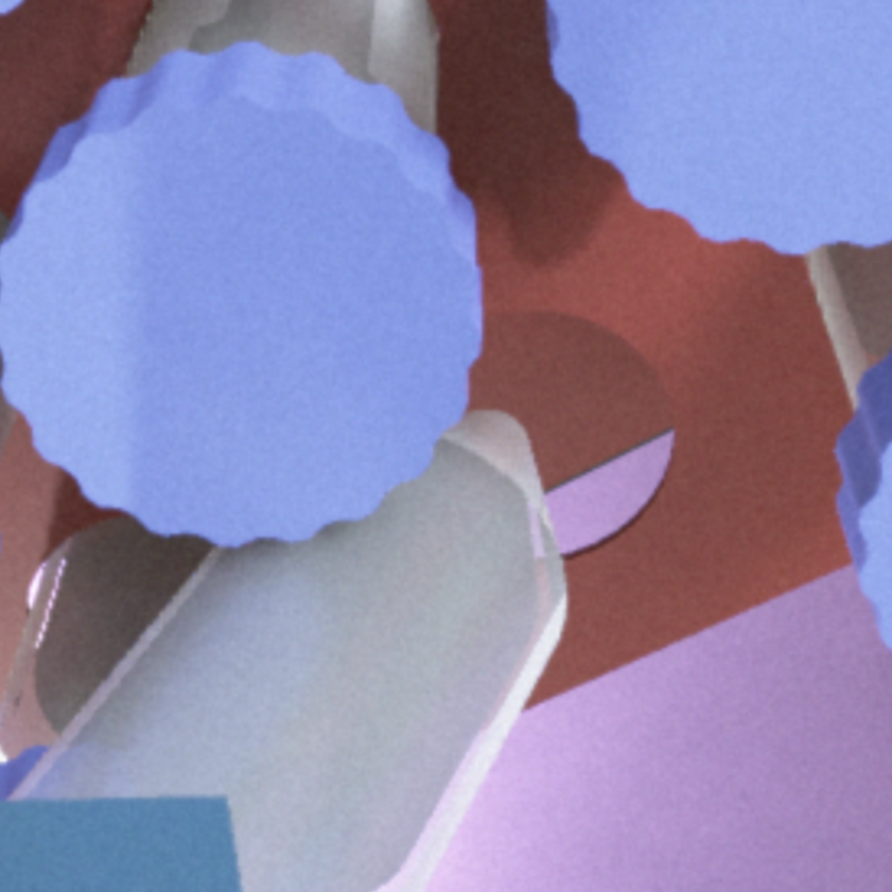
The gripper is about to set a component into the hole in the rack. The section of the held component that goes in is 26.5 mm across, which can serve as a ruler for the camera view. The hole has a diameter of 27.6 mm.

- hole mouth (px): (525, 442)
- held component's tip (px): (492, 443)
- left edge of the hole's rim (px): (380, 450)
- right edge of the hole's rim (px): (674, 434)
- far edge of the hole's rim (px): (529, 565)
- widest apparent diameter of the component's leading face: 75 px
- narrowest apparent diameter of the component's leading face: 63 px
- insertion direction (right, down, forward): [0.16, -0.53, 0.84]
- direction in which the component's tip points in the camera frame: [0.45, -0.50, 0.74]
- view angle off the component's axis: 31.8°
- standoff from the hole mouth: 12 mm
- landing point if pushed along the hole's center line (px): (490, 382)
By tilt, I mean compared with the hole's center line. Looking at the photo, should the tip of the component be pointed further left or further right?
It should be pointed further left.
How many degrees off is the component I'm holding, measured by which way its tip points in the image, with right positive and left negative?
17.6°
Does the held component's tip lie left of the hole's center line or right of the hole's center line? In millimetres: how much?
3 mm left
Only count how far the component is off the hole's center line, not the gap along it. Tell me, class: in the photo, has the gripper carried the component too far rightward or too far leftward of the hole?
It has carried it too far leftward.
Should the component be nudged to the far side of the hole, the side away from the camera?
Yes
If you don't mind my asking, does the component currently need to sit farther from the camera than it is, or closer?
farther
